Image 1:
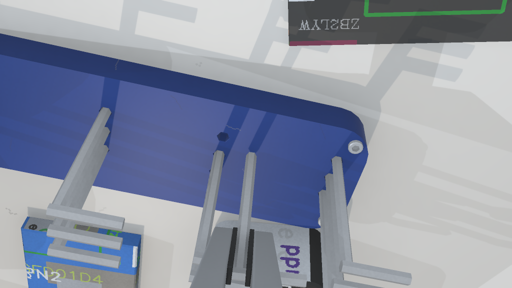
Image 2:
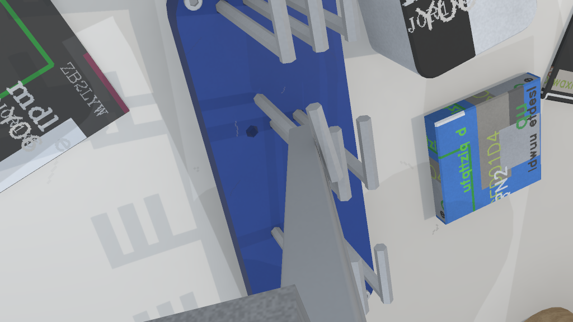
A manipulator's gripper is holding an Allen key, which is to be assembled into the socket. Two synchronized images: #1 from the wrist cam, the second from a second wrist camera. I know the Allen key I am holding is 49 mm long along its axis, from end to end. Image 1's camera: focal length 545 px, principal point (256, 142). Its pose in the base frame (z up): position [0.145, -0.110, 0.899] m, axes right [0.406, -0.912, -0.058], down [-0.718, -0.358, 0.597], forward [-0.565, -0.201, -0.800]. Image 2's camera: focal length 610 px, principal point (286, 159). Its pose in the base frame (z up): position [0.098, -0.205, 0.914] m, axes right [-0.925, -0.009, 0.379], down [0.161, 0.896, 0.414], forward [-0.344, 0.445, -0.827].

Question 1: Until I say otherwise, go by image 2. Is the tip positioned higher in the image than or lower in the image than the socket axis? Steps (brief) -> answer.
Tip at (258, 98), socket at (252, 131)
Gap along the axis ≈ 1.6 mm
Pushed straight in, it lands at (256, 96)
Its miss has a component of 34.0 px up in the image
Scale that way ≈ 3.25 px/mm
Offset = 34.0 / 3.25 = 10.5 mm
Answer: Higher
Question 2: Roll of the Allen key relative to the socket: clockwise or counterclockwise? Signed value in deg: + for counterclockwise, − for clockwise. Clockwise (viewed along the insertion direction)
7
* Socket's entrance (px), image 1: (223, 137)
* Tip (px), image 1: (251, 155)
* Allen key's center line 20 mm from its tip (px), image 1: (246, 198)
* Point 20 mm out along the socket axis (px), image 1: (215, 178)
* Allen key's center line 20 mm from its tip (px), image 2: (285, 124)
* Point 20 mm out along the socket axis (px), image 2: (277, 160)
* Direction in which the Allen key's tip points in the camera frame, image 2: [-0.38, -0.41, 0.83]
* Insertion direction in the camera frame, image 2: [-0.38, -0.41, 0.83]
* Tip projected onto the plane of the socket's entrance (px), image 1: (251, 152)
